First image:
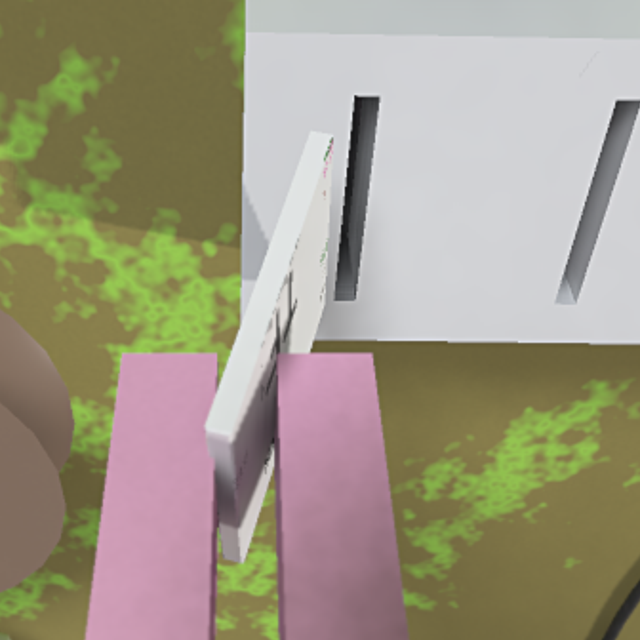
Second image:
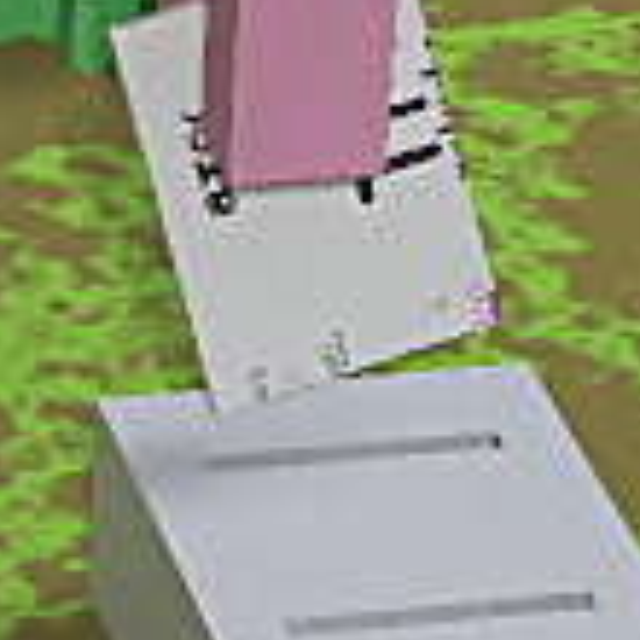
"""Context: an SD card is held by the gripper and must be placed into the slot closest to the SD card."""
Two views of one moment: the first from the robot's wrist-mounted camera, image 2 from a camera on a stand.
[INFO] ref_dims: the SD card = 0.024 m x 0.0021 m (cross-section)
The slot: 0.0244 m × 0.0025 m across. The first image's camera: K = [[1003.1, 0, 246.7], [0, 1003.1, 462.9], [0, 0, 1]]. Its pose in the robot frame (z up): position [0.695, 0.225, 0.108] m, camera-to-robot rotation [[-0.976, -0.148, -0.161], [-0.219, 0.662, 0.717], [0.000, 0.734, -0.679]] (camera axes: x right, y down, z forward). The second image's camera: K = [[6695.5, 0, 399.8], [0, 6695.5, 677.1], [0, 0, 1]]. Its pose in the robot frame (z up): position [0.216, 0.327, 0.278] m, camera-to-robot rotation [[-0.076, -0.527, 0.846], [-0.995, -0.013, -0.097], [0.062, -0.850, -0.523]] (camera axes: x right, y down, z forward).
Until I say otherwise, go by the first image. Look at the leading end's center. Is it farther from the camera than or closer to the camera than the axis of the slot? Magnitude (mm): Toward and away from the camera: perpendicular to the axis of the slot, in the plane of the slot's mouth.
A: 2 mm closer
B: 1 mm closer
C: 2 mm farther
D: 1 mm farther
A

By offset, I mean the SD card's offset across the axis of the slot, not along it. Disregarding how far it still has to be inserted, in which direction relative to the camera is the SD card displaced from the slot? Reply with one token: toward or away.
toward

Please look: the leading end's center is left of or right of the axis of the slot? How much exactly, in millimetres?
4 mm left

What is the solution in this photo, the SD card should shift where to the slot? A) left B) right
B

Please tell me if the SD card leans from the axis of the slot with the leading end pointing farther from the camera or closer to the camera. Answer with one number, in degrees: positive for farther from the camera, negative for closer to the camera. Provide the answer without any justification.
-12
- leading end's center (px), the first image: [318, 225]
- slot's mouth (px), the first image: [355, 207]
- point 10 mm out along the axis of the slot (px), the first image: [362, 265]
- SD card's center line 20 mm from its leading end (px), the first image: [264, 389]
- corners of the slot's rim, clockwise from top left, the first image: [354, 95], [380, 96], [355, 301], [333, 301]
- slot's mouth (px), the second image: [351, 452]
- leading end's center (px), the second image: [357, 366]
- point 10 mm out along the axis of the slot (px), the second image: [359, 340]
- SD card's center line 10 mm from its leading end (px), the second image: [325, 248]
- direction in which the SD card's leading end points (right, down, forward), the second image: [0.25, 0.91, 0.33]
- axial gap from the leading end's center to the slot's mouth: 5 mm
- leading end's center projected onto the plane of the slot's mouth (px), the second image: [354, 425]
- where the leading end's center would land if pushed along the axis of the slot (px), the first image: [316, 195]

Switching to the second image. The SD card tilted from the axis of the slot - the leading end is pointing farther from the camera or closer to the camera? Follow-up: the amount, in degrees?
11° closer

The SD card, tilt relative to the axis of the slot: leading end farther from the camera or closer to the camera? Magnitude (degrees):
11° closer
